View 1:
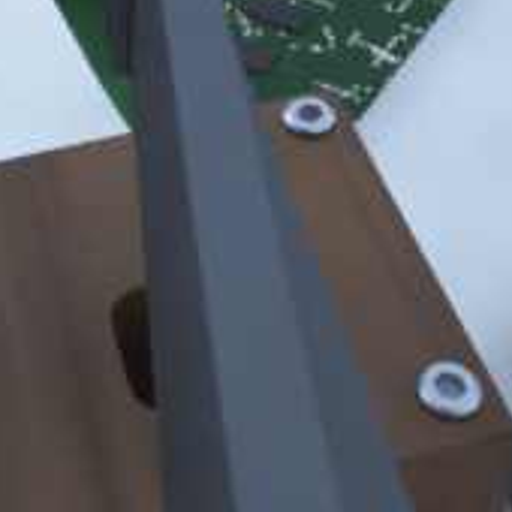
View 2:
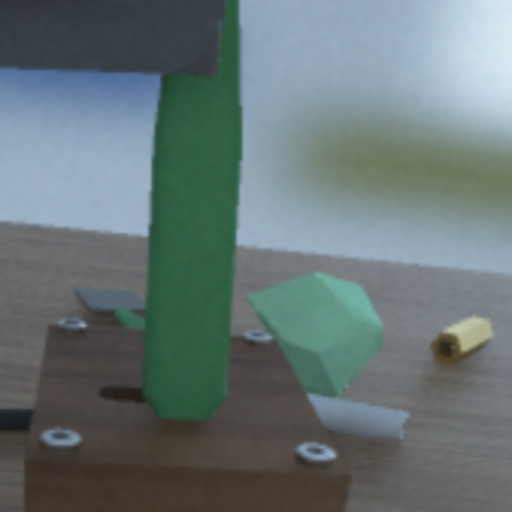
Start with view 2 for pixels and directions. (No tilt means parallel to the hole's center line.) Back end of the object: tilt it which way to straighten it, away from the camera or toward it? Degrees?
Toward the camera, 19°
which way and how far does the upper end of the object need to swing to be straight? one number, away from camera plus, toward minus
-19°
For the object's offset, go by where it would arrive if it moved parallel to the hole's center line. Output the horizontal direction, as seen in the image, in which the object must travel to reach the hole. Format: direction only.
left
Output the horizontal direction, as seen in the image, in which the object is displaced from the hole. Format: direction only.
right
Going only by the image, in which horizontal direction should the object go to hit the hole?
Leftward
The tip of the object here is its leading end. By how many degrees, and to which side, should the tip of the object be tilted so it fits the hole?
2° to the left
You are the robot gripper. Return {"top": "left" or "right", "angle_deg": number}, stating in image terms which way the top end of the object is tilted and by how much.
{"top": "left", "angle_deg": 2}
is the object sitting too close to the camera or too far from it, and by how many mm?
too close to the camera, 14.0 mm
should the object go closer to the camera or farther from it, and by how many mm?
farther from the camera, 14.0 mm
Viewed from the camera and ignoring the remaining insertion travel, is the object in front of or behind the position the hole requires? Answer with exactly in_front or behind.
in_front
